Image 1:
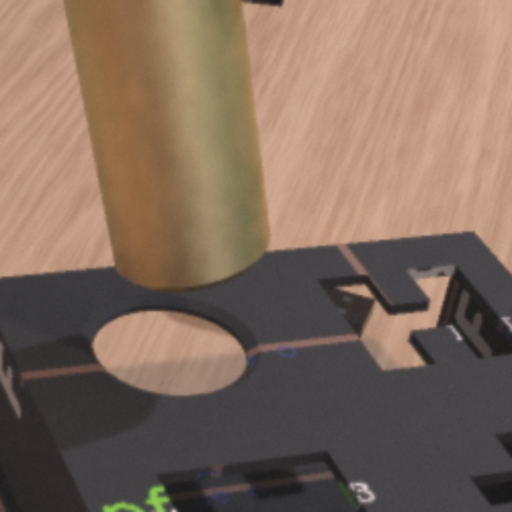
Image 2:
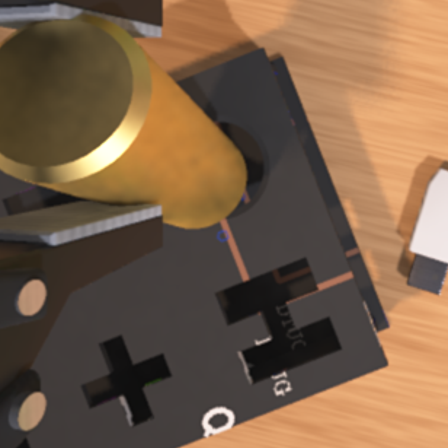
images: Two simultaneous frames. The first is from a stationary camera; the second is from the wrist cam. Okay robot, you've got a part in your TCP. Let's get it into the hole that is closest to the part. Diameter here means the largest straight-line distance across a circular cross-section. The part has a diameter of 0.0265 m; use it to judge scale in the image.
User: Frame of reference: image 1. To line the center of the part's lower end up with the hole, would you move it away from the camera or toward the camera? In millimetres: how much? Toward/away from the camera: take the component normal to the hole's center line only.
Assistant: 0.0 mm
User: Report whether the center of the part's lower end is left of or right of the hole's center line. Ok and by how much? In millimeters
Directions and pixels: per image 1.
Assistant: Right, 1.7 mm
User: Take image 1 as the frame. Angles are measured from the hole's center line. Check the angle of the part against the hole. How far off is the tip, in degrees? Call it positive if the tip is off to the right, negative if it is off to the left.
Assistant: +16°
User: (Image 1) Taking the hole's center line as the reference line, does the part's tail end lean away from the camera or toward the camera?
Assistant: Away
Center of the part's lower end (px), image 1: (193, 258)
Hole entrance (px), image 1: (171, 343)
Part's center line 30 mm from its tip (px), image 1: (165, 81)
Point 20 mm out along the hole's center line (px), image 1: (185, 240)
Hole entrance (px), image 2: (217, 167)
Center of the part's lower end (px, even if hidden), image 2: (198, 179)
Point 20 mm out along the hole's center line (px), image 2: (195, 174)
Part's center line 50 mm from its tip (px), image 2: (130, 137)
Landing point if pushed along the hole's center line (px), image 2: (217, 173)
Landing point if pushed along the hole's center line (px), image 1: (180, 345)
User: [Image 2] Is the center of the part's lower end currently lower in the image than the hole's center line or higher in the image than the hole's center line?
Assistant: Lower
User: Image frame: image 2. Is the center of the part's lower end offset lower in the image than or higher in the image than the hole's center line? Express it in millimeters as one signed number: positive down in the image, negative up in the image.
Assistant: 1.6
